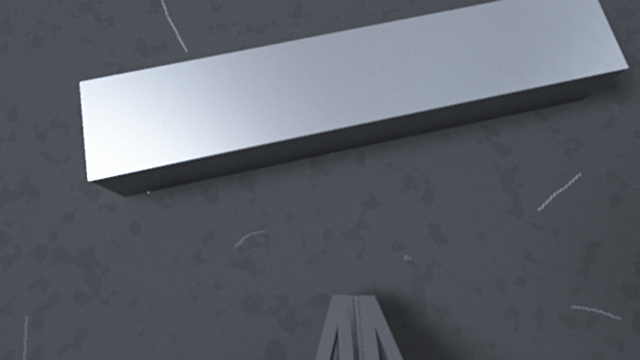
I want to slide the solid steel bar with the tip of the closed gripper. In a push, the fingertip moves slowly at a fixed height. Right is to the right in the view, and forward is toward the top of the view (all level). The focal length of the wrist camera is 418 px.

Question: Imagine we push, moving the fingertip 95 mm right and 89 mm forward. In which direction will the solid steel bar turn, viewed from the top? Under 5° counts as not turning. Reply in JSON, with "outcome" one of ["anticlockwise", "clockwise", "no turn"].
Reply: {"outcome": "anticlockwise"}

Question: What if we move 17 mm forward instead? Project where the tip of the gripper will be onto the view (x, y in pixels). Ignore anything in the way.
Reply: [351, 238]
